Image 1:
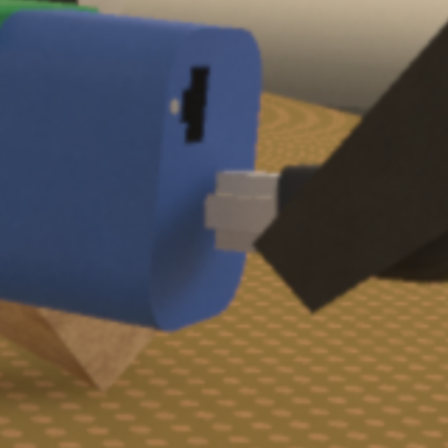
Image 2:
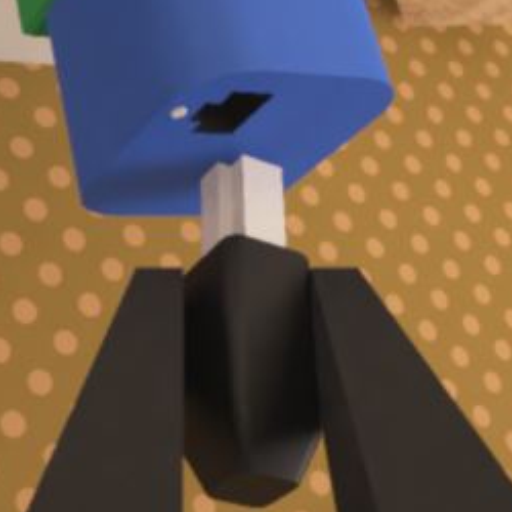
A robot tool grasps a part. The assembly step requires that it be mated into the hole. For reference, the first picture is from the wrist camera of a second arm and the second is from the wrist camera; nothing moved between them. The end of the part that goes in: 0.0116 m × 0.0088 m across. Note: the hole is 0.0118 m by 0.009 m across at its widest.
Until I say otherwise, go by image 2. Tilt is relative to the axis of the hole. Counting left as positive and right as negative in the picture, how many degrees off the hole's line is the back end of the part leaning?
9.9°

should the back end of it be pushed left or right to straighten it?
right

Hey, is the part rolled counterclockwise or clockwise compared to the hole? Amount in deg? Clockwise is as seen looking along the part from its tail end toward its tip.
1.6° clockwise

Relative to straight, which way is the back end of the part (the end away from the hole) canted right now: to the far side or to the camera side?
Camera side

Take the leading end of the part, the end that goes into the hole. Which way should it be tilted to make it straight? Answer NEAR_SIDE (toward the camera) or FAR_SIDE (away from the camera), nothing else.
NEAR_SIDE

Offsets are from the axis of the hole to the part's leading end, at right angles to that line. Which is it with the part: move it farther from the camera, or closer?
Move it closer to the camera, 19.9 mm.
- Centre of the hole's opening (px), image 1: (197, 104)
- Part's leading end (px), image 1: (228, 209)
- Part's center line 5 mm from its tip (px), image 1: (252, 211)
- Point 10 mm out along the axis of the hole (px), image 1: (257, 112)
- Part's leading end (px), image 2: (241, 180)
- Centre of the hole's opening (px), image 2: (231, 113)
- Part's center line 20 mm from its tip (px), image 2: (245, 297)
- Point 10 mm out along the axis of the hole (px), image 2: (249, 180)
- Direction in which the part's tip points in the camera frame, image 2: [0.00, -0.77, 0.63]
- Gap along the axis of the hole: 1.9 mm
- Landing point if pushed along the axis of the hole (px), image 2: (238, 168)
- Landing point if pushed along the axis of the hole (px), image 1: (217, 208)

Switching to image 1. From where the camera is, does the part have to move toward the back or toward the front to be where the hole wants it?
front

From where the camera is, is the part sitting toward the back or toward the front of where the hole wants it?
back

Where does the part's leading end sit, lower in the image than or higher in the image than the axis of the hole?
Lower
